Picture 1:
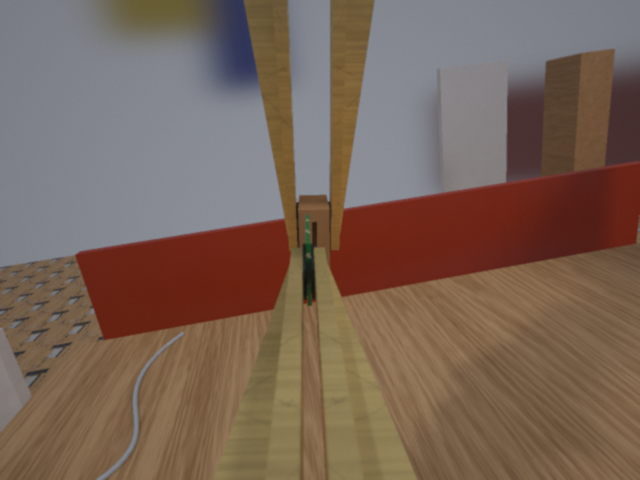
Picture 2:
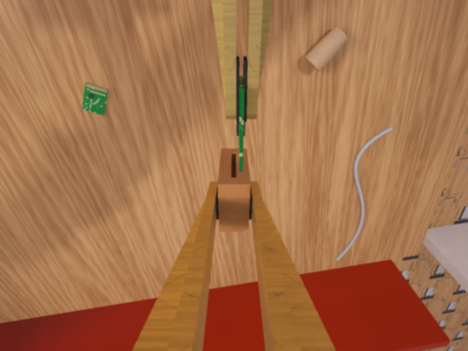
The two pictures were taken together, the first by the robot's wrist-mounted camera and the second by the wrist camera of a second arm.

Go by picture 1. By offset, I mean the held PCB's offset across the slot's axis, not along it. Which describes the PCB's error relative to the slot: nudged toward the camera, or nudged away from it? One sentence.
It's nudged toward the camera.

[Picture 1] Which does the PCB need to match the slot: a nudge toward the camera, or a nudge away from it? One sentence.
It needs a nudge away from the camera.

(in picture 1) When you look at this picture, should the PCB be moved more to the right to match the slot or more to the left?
right

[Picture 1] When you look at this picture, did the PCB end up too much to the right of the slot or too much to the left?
left

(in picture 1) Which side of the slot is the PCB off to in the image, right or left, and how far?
Left, 2.8 mm
